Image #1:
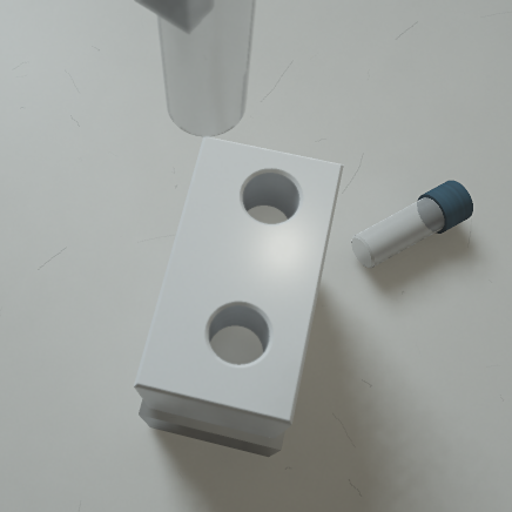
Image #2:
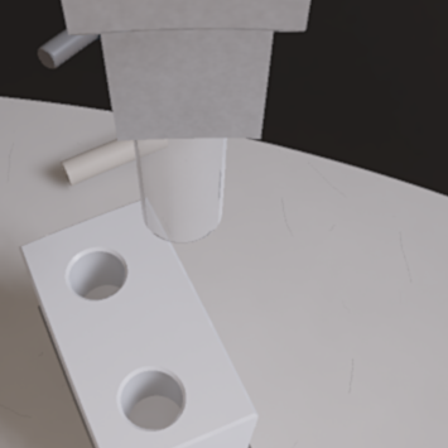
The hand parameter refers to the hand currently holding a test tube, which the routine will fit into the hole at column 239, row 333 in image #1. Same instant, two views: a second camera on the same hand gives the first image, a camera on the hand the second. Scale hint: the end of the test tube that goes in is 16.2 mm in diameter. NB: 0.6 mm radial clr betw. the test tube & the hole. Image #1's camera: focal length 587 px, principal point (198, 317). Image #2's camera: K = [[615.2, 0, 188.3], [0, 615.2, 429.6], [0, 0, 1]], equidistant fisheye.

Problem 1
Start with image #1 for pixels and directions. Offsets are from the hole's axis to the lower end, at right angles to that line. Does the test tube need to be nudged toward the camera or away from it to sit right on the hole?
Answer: Toward it
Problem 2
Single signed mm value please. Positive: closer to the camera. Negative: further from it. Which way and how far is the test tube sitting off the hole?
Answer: -32.2
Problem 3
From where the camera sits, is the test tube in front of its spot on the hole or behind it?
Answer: behind
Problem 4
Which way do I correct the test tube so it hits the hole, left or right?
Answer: right
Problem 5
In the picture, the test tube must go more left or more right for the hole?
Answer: More right
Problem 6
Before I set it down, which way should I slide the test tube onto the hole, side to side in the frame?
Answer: Right
